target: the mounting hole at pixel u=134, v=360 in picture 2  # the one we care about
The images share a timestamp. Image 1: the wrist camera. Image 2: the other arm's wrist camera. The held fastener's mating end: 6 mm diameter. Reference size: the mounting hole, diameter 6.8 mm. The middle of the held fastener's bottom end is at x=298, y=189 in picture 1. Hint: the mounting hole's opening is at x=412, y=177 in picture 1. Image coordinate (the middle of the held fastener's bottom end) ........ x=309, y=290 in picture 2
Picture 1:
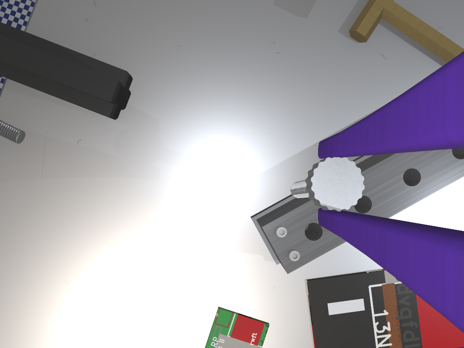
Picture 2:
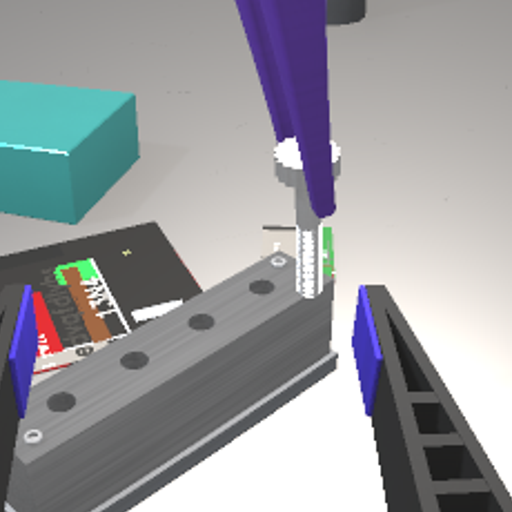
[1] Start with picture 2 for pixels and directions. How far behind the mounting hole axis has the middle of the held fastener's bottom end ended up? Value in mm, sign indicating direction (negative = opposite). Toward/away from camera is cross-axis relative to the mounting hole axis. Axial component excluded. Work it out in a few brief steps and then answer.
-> Picture 2: tip at x=309, y=290, mounting hole at x=134, y=360
Picture 1: tip at x=298, y=189, mounting hole at x=412, y=177
Let g be the gap along the axis, d the offset away from picture 2's camera, and s the offset to the right in picture 2
s ≈ 42.3 mm
In picture 2 it looks 12.2 mm out along the axis: 0.78 g + 0.62 d - 0.08 s = 12.2
In picture 1 it looks 5.1 mm across the axis (down is positive): 0.98 d - 0.22 s = 5.1
Solving: g = 8.3 mm, d = 14.7 mm
So: 14.7
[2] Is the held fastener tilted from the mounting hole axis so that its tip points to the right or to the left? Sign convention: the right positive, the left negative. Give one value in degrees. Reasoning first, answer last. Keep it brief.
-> Tip at x=309, y=290
20 mm back along its center line: x=308, y=224
If it were straight, that would be at x=312, y=219
The difference has a component of 4.3 px to the left
At about 4.32 px/mm, that's 4.3 / 4.32 = 1.0 mm
Its tail end leans asin(1.0 / 20) = 3° that way, so its tip points to the right
So: 3
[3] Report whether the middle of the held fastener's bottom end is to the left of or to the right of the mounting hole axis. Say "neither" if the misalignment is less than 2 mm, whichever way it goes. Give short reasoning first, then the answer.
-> Tip at x=309, y=290, mounting hole at x=134, y=360
Gap along the axis ≈ 8.1 mm
Pushed straight in, it lands at x=308, y=317
Its miss has a component of 175.9 px to the right
Scale that way ≈ 4.16 px/mm
Offset = 175.9 / 4.16 = 42.3 mm
So: Right
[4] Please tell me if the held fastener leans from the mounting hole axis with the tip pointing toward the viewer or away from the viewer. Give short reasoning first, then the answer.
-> Tip at x=309, y=290
20 mm back along its center line: x=308, y=224
If it were straight, that would be at x=312, y=219
The difference has a component of 4.3 px toward the viewer
At about 2.25 px/mm, that's 4.3 / 2.25 = 1.9 mm
Its tail end leans asin(1.9 / 20) = 5° that way, so its tip points away from the viewer
So: Away
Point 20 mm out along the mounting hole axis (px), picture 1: x=440, y=177
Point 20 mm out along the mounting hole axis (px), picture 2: x=127, y=290
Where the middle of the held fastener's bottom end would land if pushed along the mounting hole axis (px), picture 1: x=294, y=189
